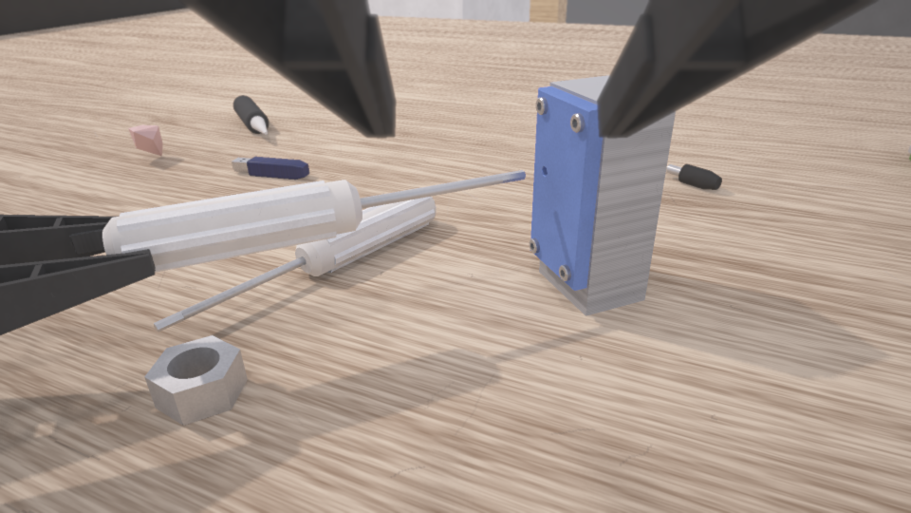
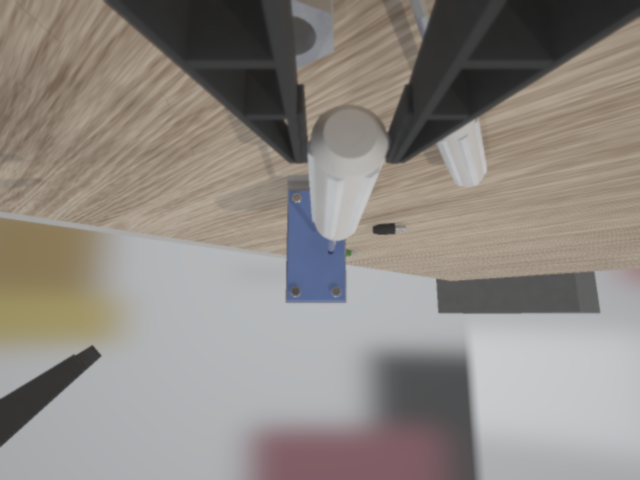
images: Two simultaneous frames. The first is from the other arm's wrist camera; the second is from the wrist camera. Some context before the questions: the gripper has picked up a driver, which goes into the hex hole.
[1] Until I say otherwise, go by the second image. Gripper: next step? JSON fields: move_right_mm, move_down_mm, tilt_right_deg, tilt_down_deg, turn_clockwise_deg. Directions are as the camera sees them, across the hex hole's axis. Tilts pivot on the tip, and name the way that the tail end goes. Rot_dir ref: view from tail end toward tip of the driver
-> {"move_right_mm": -0.1, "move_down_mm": -0.1, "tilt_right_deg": 0, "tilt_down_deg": 0, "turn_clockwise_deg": 0}
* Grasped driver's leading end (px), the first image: (523, 174)
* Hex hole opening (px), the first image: (544, 171)
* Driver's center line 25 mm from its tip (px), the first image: (464, 185)
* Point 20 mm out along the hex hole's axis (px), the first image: (498, 179)
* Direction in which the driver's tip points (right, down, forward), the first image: [0.93, -0.20, 0.32]
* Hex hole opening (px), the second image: (330, 251)
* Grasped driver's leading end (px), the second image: (331, 248)
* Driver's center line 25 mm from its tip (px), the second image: (332, 240)
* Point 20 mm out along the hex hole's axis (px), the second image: (331, 245)
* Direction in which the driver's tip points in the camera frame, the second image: [0.00, 0.20, 0.98]
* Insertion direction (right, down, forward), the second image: [0.00, 0.20, 0.98]
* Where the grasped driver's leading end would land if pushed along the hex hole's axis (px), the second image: (330, 251)
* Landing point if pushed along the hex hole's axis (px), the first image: (544, 171)
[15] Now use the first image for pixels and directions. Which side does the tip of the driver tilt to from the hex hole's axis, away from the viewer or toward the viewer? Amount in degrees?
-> 0.2 deg toward
